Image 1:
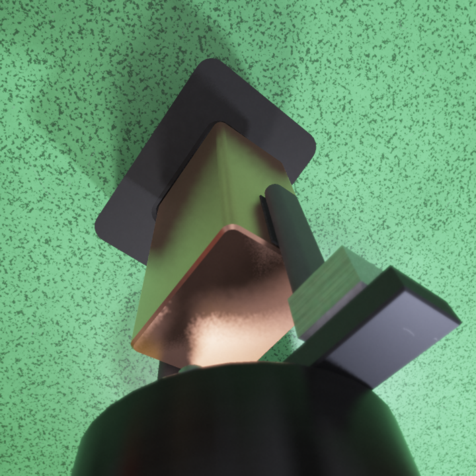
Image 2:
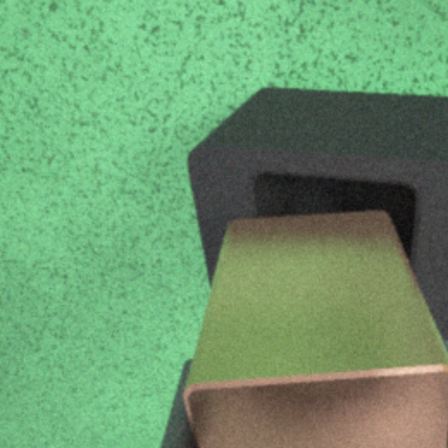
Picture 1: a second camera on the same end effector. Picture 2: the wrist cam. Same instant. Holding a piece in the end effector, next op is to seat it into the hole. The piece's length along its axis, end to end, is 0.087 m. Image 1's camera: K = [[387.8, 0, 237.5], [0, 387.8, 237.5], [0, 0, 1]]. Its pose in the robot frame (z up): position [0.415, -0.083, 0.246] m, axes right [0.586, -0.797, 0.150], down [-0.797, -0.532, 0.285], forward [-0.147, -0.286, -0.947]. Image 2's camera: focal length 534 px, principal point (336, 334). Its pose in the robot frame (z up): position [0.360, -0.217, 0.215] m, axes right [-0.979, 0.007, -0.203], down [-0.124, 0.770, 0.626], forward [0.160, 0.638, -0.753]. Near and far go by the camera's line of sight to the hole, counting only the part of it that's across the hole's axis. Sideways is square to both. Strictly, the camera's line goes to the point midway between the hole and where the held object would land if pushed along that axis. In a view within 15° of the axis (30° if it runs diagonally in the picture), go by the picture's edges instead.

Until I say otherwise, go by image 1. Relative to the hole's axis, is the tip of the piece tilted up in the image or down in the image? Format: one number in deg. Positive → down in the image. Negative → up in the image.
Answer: -17
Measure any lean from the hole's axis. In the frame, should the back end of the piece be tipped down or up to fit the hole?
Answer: up
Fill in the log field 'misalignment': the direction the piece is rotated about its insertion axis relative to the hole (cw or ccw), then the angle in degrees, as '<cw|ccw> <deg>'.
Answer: ccw 2
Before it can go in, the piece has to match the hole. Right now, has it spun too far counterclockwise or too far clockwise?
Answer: counterclockwise
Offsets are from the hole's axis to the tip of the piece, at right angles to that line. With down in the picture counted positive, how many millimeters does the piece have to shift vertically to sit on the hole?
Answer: 5 mm
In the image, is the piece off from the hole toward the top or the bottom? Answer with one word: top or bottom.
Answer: top
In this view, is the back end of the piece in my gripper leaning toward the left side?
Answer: Yes
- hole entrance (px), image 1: (217, 192)
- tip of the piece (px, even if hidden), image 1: (219, 187)
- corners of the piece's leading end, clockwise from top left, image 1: (219, 121), (283, 165), (220, 242), (158, 209)
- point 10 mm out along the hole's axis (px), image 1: (219, 195)
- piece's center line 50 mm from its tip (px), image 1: (223, 246)
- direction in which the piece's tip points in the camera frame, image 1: [-0.07, -0.55, 0.83]
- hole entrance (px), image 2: (332, 236)
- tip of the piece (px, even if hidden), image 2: (311, 266)
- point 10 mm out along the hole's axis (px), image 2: (326, 250)
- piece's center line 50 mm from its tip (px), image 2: (318, 348)
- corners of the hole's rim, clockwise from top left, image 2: (249, 174), (417, 187), (407, 293), (261, 276)
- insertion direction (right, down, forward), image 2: [0.20, -0.63, 0.75]
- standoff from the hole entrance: 16 mm
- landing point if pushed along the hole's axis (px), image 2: (322, 243)
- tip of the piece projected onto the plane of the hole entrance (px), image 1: (216, 182)
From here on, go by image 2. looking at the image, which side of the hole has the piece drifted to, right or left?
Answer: left
